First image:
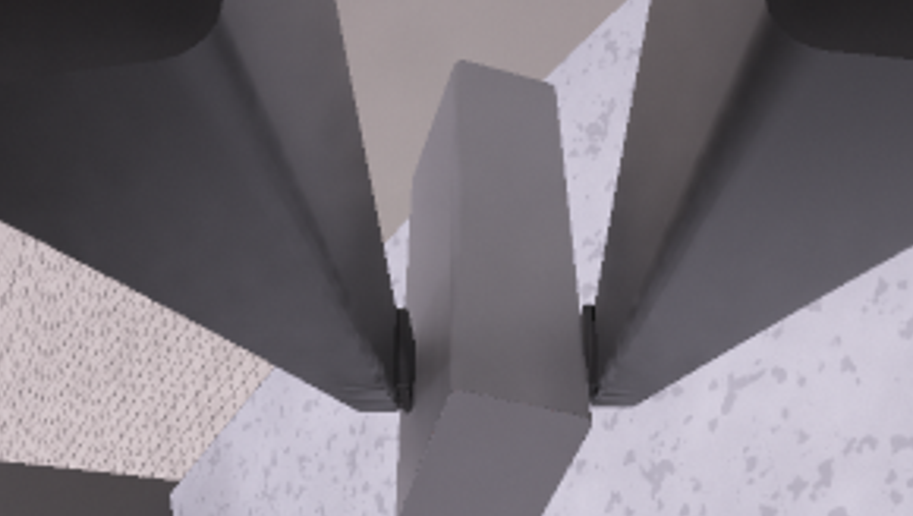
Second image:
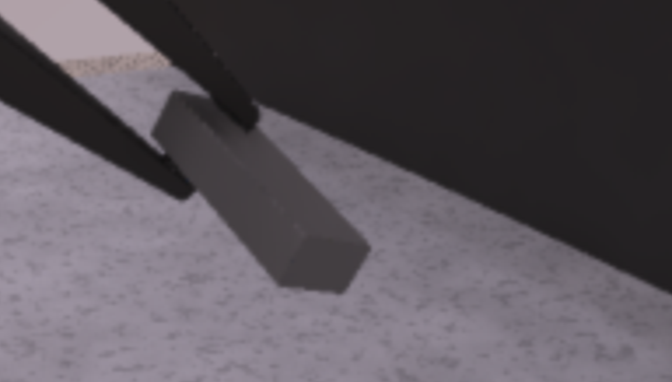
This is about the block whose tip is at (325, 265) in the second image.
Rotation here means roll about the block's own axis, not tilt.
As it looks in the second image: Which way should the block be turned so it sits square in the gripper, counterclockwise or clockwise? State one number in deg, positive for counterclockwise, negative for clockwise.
-19
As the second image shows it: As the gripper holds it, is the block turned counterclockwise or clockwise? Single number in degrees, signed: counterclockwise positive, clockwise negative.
19
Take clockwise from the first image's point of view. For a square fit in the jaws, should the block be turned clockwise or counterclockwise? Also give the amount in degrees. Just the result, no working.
counterclockwise, 19°
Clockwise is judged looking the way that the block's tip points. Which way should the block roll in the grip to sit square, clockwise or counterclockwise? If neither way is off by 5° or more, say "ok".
counterclockwise
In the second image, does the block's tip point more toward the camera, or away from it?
toward
